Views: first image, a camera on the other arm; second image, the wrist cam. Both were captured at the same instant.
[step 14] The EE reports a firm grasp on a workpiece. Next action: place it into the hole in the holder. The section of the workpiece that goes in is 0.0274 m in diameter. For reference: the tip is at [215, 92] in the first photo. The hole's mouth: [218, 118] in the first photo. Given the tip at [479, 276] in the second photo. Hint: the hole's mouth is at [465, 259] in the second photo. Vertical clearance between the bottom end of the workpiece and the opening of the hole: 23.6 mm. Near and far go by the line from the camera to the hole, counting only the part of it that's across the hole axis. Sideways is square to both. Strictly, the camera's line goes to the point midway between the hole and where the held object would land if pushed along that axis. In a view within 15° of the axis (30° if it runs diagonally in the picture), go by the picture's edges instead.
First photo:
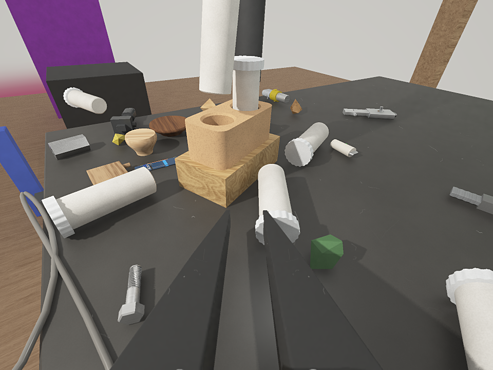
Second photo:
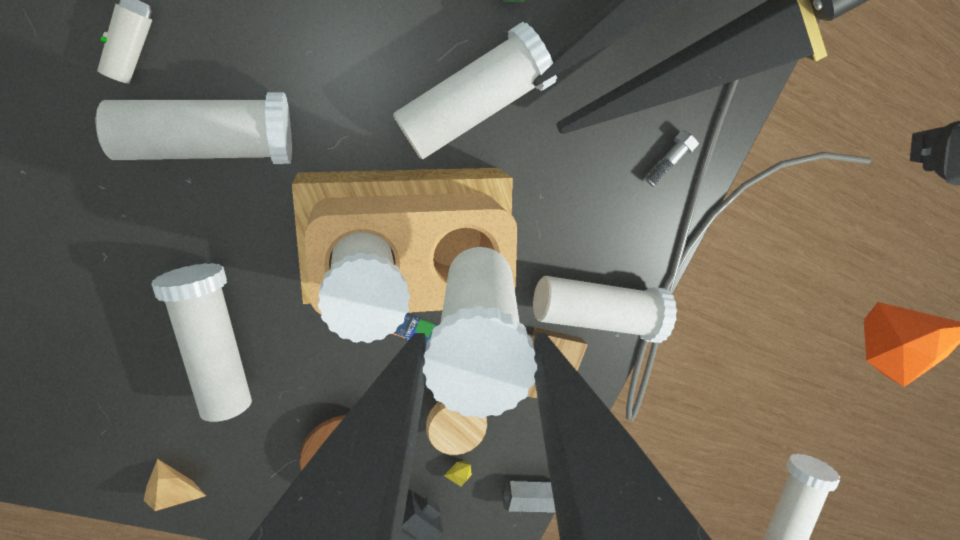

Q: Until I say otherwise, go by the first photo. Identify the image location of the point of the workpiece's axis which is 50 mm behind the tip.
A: [219, 24]
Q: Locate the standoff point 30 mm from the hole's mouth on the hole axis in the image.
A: [216, 84]
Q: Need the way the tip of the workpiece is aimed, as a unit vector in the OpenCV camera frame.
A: [-0.13, 0.89, 0.44]
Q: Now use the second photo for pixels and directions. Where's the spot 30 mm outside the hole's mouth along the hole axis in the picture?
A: [478, 281]
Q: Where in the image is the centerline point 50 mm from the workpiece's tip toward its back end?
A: [479, 325]
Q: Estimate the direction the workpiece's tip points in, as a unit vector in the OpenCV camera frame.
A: [0.00, -0.33, 0.94]
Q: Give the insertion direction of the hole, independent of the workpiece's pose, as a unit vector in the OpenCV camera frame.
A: [-0.20, -0.32, 0.93]
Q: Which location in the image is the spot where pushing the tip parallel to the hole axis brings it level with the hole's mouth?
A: [469, 260]
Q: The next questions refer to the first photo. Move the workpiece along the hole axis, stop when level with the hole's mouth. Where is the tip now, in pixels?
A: [216, 119]
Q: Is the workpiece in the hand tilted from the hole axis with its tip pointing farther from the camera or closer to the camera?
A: closer
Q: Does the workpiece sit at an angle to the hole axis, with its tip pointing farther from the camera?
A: no
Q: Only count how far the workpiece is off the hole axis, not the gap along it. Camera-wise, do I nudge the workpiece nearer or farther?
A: farther
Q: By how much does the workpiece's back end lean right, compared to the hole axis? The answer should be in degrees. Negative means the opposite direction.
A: 7
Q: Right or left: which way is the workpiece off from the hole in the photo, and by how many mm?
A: Left, 1.7 mm
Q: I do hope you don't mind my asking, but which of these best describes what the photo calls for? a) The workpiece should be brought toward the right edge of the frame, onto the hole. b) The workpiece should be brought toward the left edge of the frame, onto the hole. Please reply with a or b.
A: a
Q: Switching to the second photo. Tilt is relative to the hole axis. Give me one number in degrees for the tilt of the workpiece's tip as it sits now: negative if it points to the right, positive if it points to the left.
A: -10°
